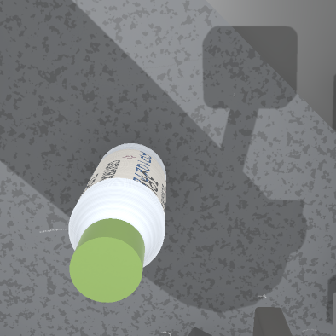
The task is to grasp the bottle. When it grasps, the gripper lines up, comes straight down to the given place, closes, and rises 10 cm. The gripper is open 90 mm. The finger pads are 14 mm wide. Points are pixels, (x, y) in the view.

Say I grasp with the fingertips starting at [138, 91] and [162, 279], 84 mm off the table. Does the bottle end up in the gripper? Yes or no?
No
